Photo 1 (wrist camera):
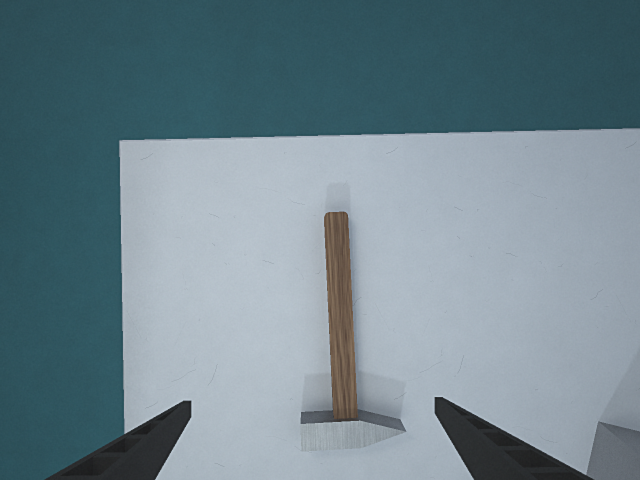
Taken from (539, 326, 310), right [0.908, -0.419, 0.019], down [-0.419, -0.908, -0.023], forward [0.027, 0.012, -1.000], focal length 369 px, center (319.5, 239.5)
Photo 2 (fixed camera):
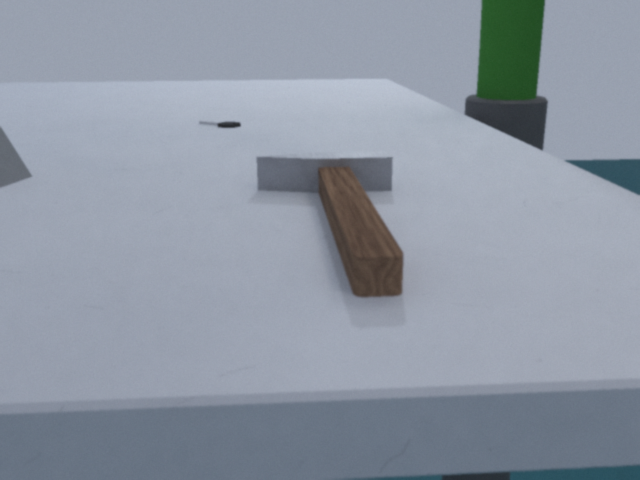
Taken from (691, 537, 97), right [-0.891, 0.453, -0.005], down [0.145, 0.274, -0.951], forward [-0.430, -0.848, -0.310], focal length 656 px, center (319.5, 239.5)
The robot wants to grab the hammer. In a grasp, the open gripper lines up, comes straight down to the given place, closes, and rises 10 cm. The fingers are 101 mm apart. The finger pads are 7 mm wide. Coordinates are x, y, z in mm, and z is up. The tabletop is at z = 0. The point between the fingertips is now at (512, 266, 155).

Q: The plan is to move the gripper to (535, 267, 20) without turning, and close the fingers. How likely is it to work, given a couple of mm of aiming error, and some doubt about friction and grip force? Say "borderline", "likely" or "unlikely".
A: unlikely

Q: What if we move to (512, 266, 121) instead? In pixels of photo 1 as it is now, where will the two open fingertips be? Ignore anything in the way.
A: (213, 379) and (412, 376)

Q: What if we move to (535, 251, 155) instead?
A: (258, 416) and (500, 413)

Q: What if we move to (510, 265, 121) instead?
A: (211, 381) and (409, 379)

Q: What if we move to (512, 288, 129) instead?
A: (190, 343) and (397, 340)

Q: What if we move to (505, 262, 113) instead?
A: (208, 384) and (399, 382)
